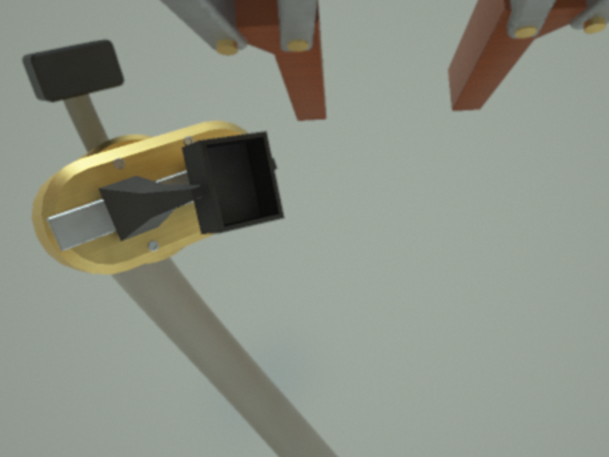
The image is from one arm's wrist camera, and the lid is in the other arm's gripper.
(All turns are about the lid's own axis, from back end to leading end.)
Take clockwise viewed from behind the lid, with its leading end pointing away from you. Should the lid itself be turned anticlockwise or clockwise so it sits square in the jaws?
clockwise

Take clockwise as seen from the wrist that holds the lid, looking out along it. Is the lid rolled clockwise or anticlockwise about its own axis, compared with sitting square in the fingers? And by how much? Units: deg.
9° anticlockwise

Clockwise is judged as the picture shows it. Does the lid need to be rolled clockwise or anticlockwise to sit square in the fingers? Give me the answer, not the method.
anticlockwise

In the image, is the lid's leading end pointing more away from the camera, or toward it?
toward
